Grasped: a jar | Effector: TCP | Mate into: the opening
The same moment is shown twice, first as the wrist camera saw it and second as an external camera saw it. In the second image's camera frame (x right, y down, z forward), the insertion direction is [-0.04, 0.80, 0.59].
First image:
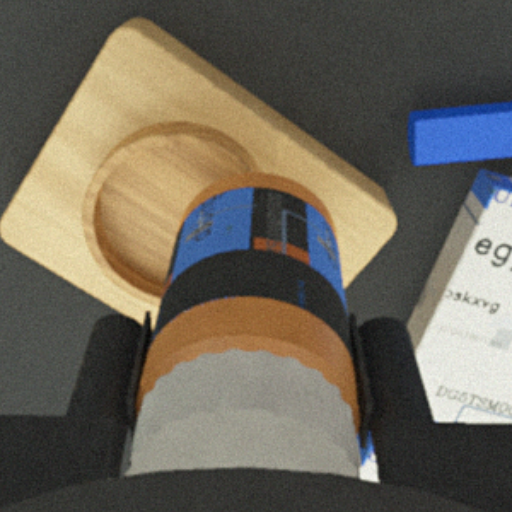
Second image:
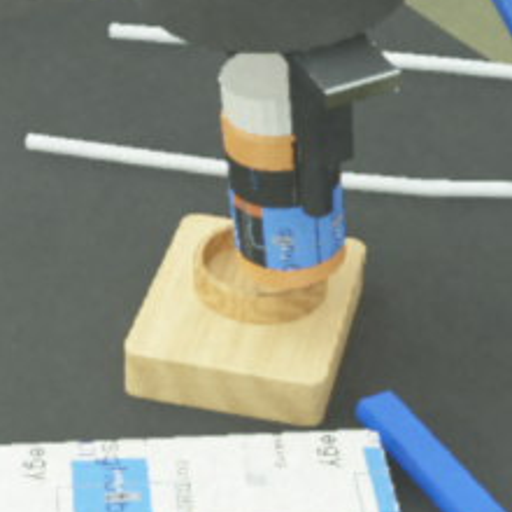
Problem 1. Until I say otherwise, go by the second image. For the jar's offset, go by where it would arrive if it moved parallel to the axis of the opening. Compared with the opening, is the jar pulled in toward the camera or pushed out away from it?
Pulled in
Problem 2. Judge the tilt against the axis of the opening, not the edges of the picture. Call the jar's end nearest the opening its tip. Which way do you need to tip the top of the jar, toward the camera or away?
away
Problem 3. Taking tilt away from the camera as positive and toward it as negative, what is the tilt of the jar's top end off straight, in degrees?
-2°
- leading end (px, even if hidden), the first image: (256, 240)
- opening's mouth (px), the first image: (176, 227)
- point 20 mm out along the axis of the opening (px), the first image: (166, 262)
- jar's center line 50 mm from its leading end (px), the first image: (248, 393)
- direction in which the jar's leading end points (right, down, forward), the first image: [0.06, -0.56, 0.83]
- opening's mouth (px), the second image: (261, 257)
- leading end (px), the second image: (292, 258)
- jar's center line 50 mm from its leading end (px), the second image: (280, 129)
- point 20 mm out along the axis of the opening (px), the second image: (264, 207)
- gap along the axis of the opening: 12 mm
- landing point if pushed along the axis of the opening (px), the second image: (290, 288)
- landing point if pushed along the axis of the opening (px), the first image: (257, 220)
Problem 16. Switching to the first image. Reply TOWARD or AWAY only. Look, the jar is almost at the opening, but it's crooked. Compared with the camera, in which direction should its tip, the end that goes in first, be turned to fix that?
AWAY
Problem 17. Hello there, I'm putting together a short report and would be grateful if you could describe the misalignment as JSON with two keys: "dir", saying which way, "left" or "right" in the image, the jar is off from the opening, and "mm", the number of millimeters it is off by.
{"dir": "right", "mm": 19}
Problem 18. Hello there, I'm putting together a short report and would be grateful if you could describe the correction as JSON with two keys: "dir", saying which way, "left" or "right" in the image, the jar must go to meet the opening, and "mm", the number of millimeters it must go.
{"dir": "left", "mm": 19}
